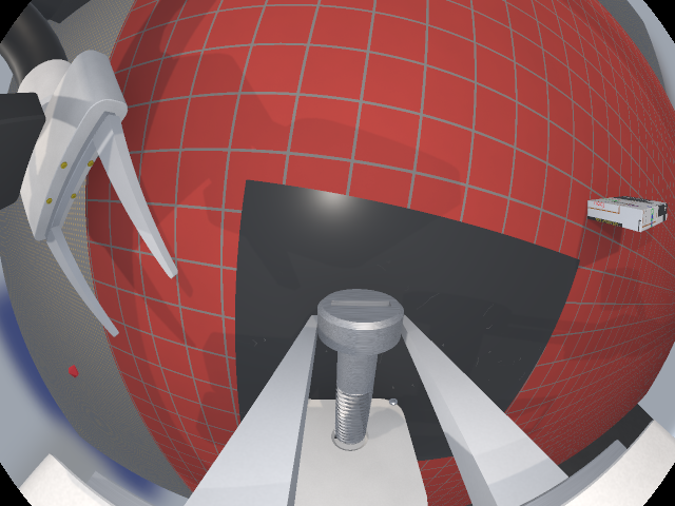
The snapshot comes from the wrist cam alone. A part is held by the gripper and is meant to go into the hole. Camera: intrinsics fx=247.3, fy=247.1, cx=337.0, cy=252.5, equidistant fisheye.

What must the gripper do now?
It's lined up and straight, so slide it straight in.
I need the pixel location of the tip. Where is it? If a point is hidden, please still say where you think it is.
(350, 433)
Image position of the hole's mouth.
(350, 436)
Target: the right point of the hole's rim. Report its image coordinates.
(365, 436)
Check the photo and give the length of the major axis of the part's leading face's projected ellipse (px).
28
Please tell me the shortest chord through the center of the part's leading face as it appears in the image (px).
21
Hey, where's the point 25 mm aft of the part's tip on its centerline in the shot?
(352, 410)
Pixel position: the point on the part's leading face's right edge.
(364, 434)
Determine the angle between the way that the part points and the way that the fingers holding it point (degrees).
87
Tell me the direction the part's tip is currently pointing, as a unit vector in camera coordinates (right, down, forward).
[-0.02, 0.97, 0.24]
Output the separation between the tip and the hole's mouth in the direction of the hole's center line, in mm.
3.7
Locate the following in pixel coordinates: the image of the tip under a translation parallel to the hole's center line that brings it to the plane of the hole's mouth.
(350, 436)
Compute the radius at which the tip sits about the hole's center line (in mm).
0.0
